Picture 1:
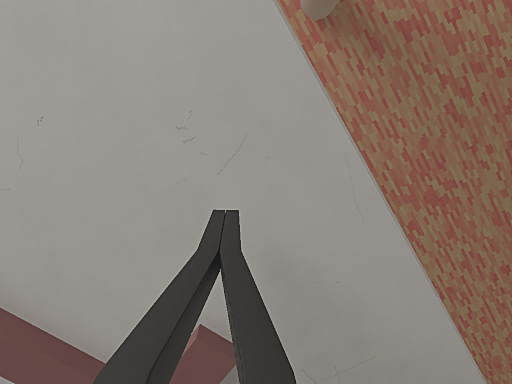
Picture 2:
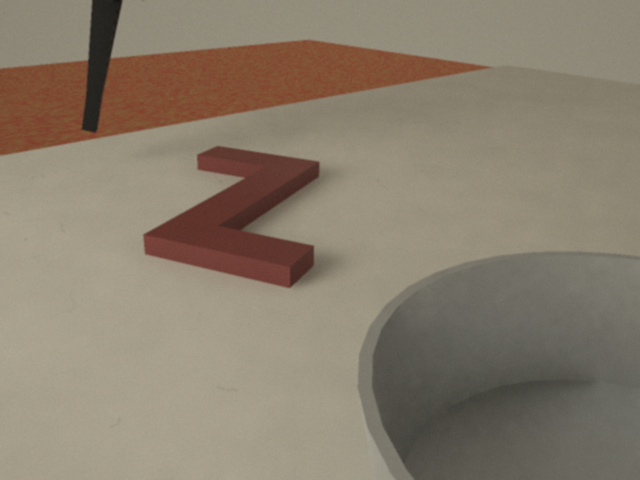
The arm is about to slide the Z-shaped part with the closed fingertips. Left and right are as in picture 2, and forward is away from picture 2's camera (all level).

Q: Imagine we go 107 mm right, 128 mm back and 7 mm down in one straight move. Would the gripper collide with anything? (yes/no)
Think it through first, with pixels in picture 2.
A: Path of the gripper's tip: (89, 129) to (214, 207)
Height above the table: 27 mm to 19 mm
Nothing is in the way.
Answer: no
